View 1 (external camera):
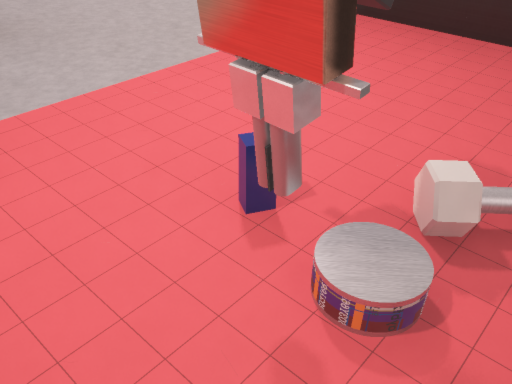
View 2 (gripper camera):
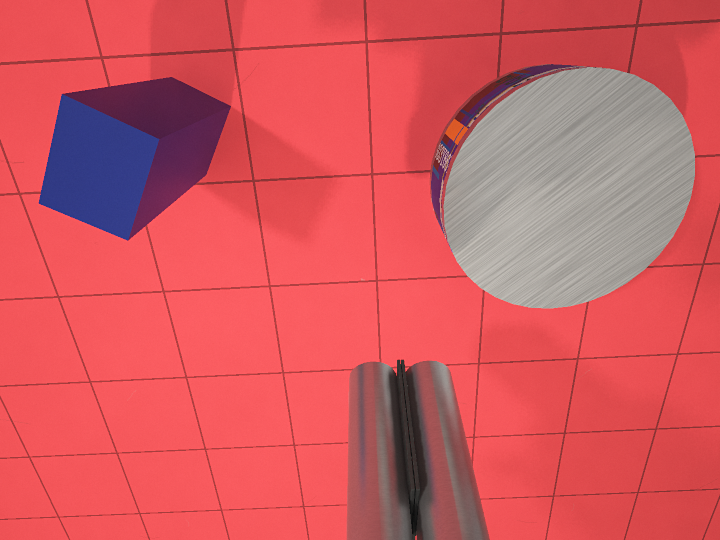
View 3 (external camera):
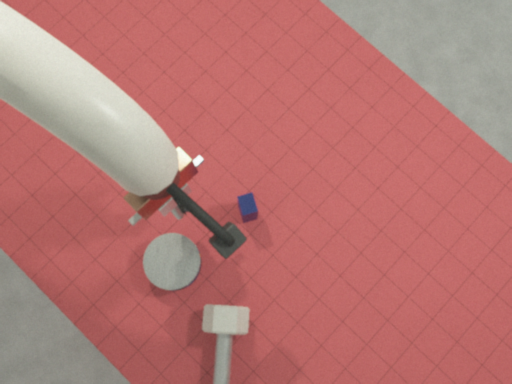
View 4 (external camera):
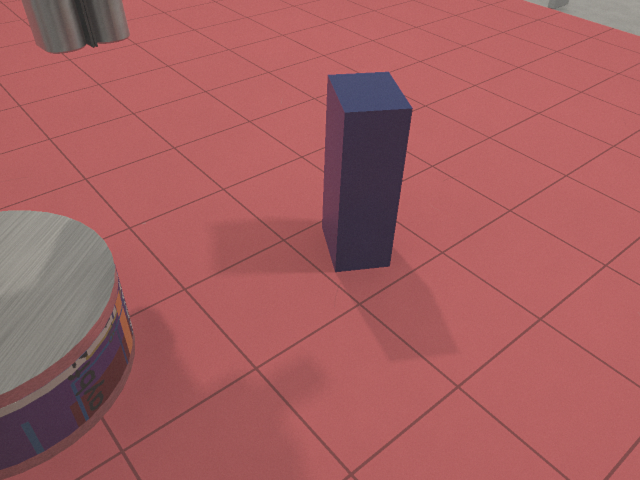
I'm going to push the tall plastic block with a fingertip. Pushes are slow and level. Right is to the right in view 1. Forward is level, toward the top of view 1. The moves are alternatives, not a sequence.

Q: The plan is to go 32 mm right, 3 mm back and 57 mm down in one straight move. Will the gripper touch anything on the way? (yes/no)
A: yes

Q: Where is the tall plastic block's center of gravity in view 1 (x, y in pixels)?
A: (257, 172)

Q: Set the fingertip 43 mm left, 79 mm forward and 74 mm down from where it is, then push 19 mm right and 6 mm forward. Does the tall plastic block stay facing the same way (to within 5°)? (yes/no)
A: no

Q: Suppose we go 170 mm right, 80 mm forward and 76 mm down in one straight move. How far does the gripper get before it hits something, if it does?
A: About 141 mm

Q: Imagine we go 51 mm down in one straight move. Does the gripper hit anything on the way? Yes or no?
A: No
